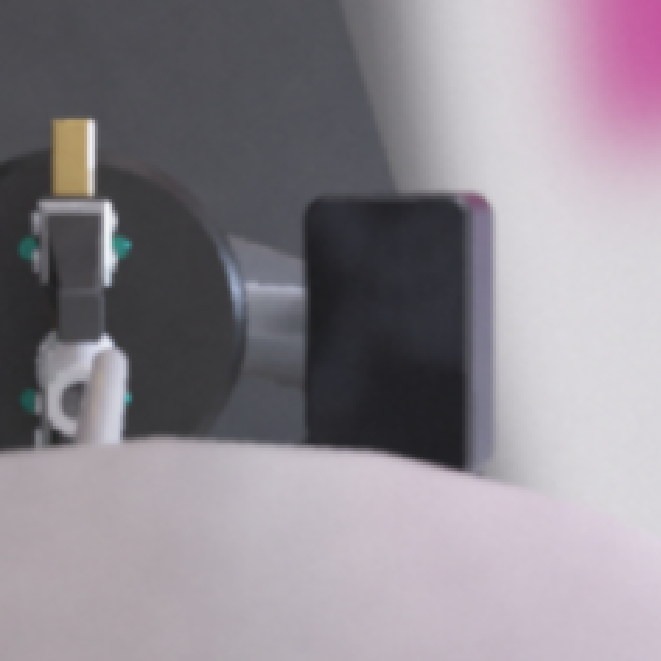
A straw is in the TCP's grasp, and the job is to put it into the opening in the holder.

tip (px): (108, 365)
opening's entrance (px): (80, 401)
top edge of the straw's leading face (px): (108, 347)
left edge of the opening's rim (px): (59, 401)
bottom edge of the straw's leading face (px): (108, 382)
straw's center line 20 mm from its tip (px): (104, 392)
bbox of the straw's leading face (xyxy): [91, 347, 126, 382]
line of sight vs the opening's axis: 10 degrees
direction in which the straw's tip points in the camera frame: [0.07, -0.11, 0.99]
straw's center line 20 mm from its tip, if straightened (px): (114, 388)
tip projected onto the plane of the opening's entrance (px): (105, 353)
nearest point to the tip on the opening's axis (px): (82, 415)

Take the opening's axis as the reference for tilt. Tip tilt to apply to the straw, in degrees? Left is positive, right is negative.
+4°

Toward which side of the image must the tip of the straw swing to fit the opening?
Left

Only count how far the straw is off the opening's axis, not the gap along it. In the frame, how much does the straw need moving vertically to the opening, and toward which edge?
7.1 mm, toward the bottom edge

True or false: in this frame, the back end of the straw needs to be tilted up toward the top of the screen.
True

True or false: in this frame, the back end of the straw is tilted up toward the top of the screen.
False
